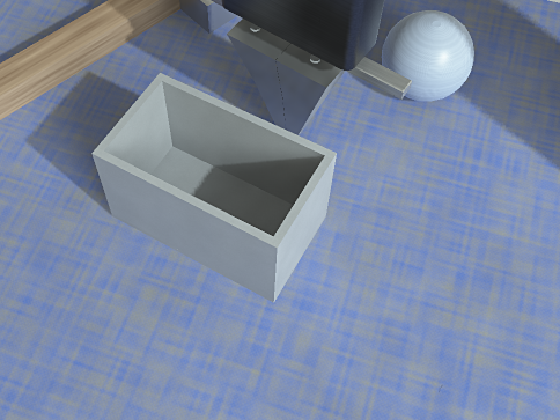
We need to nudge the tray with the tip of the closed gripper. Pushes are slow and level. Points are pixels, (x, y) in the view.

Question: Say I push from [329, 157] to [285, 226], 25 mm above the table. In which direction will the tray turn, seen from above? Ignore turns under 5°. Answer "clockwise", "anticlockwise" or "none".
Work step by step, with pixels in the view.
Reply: In the view, it goes mostly down.
The center of mass is at [216, 191].
The push's line passes right of the center of mass.
Pushing down, right of the center of mass, turns it clockwise.
Answer: clockwise
